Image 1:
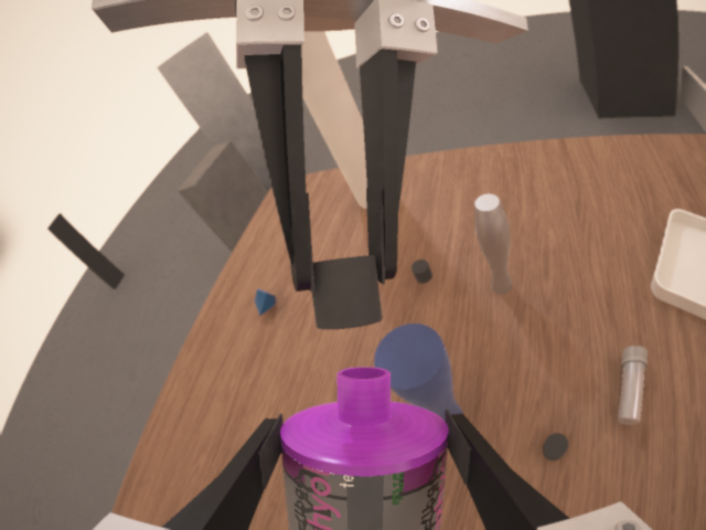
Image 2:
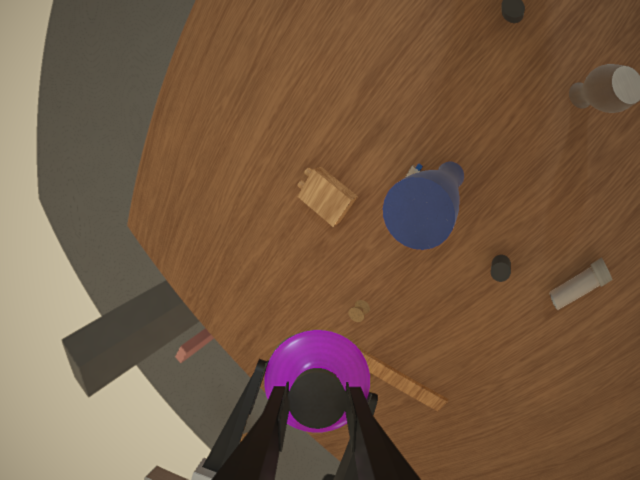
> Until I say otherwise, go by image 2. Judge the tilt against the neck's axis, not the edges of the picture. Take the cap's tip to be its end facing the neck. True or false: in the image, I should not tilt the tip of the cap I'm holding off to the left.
False
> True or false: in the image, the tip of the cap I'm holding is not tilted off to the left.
True
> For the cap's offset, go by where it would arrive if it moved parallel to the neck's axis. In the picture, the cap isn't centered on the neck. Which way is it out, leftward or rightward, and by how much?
Leftward, 4.2 mm
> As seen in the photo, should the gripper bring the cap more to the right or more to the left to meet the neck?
It should bring it more to the right.
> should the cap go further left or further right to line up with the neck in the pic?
further right
